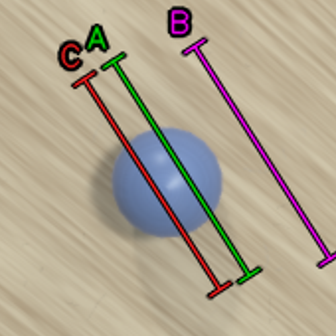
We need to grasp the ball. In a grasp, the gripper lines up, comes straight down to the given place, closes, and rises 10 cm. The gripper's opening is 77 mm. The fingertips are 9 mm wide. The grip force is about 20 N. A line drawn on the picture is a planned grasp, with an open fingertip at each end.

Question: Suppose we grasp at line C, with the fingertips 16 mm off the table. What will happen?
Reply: It's held firmly, and lifts cleanly.
